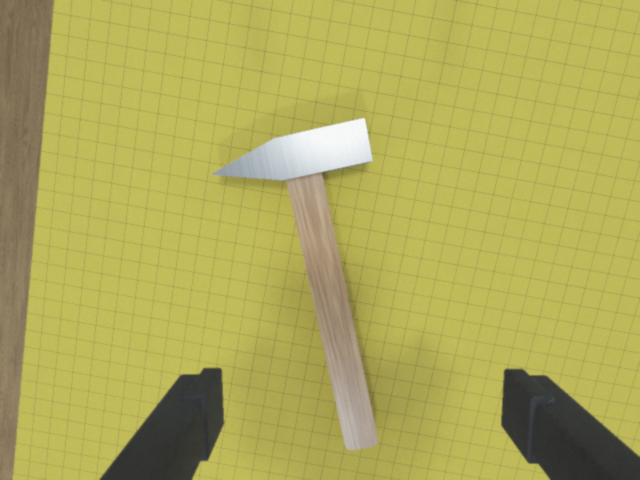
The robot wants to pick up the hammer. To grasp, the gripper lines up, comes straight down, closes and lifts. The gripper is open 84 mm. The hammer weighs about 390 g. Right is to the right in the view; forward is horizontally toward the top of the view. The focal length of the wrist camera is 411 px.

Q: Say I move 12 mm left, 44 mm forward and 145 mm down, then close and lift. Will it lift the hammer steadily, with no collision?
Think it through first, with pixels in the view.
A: Open fingertips: (259, 215) and (390, 215)
Their height above the table: 7 mm
Way in: clear.
The fingers overlap it by 11 mm from their tips.
Width at the pads: 27 mm
Once gripped, the pads press on it head-on.
Weight: about 390 g
Center of mass: (308, 174), 26 mm horizontally from the middle of where it's gripped
The pads can hold that.
Answer: Yes.

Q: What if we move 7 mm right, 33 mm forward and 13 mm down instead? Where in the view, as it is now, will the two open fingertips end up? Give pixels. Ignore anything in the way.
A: (251, 281) and (511, 280)

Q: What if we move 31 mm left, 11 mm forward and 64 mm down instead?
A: (189, 302) and (374, 302)

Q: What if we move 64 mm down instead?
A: (258, 325) and (442, 325)

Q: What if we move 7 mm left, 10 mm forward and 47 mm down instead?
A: (234, 315) and (437, 315)

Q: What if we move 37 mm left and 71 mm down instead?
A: (184, 319) and (359, 319)

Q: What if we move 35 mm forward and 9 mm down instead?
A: (227, 276) and (496, 275)

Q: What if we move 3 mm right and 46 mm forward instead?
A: (227, 246) and (520, 245)

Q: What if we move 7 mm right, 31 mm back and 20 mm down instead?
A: (258, 448) and (492, 450)
